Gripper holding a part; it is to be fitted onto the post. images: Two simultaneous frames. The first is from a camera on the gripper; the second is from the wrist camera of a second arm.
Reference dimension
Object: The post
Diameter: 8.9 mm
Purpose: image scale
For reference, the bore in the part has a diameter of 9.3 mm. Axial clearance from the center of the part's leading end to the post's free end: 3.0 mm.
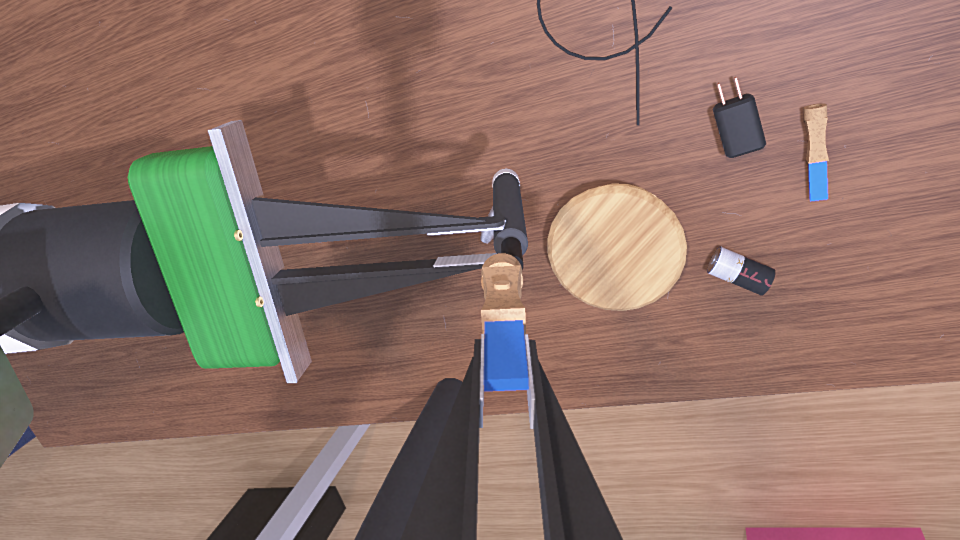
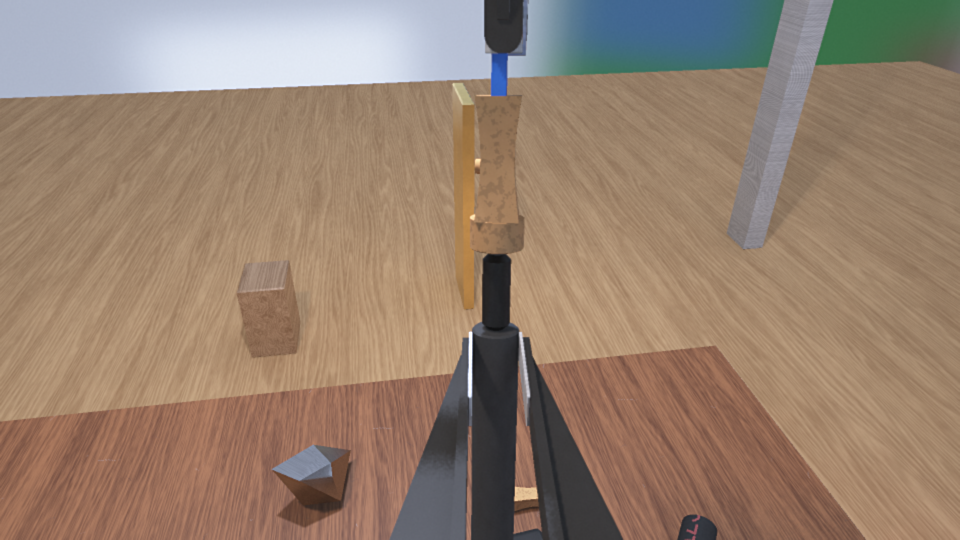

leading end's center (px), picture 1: (501, 271)
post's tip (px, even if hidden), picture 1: (512, 267)
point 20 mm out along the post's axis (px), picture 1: (514, 289)
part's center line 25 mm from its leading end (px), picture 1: (502, 300)
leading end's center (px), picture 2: (496, 247)
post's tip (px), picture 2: (496, 253)
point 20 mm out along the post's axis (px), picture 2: (498, 187)
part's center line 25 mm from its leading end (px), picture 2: (498, 162)
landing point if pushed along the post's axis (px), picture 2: (496, 257)
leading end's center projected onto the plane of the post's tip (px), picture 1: (501, 268)

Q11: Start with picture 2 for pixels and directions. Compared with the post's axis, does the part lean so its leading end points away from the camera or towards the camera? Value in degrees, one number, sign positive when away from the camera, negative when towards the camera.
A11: 0

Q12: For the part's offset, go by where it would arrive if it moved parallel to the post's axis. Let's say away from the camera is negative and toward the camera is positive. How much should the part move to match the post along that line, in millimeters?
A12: -4.4 mm

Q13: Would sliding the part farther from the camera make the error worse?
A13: No

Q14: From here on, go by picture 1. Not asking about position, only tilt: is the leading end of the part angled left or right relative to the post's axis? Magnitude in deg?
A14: 0°
